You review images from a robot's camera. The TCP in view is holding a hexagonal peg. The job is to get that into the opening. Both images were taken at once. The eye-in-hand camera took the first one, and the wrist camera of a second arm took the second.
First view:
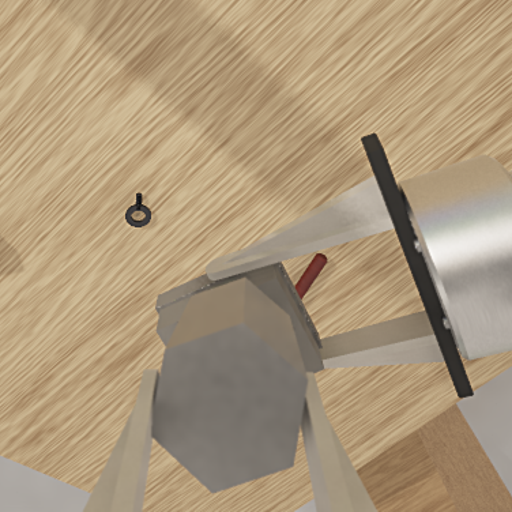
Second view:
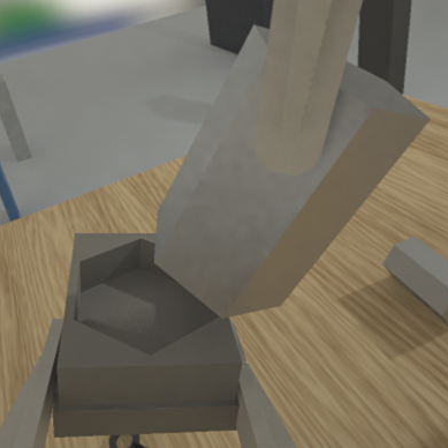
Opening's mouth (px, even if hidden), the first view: (241, 350)
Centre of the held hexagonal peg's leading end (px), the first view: (235, 334)
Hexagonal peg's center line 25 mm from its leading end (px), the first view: (232, 360)
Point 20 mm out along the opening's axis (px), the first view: (243, 387)
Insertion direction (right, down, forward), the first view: [0.00, -0.26, 0.96]
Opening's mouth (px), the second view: (144, 287)
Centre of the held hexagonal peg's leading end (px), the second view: (215, 256)
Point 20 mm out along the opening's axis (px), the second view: (148, 231)
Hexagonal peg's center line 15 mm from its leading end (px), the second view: (241, 215)
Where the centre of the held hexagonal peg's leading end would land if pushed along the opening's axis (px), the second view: (209, 301)
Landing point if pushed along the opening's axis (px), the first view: (233, 307)

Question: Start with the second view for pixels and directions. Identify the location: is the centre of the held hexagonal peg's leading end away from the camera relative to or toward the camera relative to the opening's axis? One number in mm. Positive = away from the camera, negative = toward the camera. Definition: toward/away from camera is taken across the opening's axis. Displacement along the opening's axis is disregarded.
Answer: -1.9

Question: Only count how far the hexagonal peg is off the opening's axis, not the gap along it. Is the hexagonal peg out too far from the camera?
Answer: No

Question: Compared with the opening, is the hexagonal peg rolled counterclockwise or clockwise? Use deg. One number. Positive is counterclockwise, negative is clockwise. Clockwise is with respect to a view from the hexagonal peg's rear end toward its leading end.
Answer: -6.6

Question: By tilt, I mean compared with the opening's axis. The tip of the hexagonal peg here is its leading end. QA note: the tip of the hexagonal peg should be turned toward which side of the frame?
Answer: Right

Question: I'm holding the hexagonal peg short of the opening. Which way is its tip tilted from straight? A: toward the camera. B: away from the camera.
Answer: B

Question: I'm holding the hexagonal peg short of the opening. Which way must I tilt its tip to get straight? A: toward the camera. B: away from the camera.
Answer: A
